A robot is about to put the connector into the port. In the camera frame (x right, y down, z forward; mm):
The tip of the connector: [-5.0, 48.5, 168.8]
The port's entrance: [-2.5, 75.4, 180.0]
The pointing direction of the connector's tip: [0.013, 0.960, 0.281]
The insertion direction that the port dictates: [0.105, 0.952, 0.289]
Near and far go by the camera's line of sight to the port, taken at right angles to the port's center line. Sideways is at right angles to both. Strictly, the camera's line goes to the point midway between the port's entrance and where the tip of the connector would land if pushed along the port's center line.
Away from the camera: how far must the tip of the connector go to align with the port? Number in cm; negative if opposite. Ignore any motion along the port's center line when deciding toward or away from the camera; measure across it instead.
0.3
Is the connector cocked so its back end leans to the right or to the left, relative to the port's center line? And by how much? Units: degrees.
5° right
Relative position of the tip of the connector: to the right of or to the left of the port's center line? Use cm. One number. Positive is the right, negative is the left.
0.0
